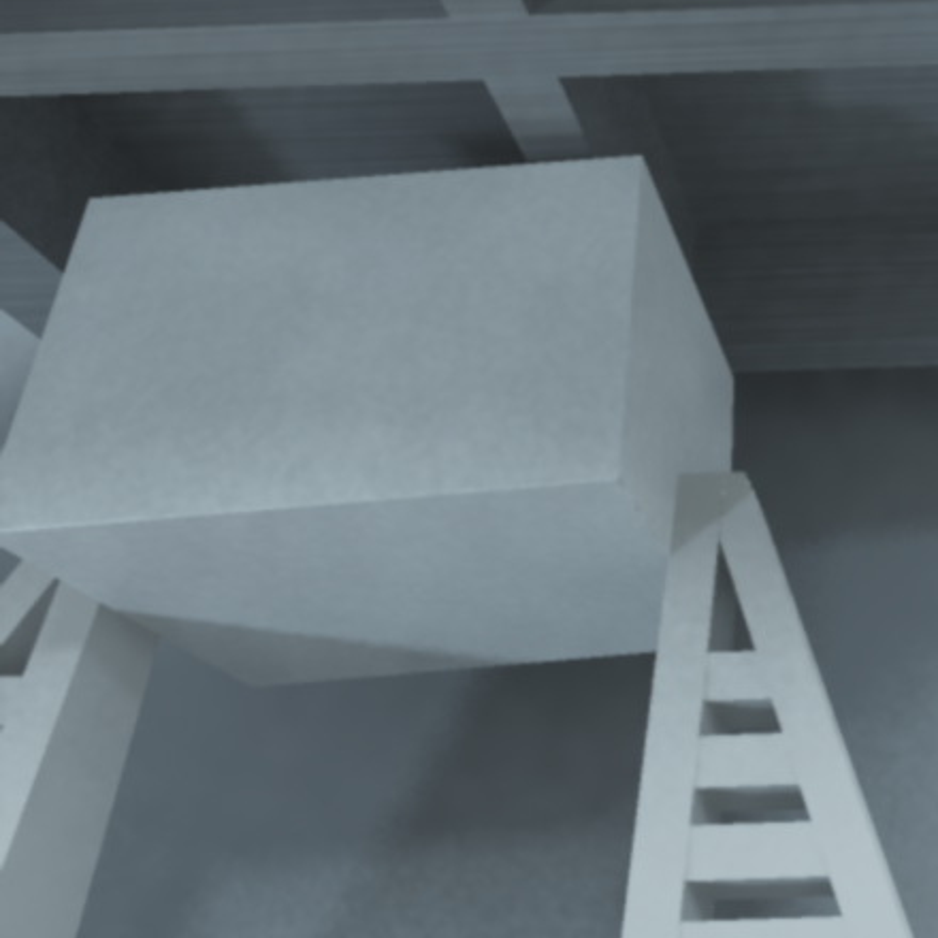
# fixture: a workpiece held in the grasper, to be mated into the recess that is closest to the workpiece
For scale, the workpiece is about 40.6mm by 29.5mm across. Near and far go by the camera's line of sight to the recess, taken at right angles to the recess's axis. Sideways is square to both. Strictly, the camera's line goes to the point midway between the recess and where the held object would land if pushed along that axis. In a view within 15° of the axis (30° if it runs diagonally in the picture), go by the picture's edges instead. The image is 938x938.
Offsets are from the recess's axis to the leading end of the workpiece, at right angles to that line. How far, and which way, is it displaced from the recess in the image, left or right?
11.8 mm right
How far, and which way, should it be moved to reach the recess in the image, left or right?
11.8 mm left
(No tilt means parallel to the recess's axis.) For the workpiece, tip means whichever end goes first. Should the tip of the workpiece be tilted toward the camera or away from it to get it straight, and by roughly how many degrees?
Toward the camera, 2°
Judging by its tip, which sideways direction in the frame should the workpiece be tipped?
Right
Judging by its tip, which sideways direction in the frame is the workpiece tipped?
Left
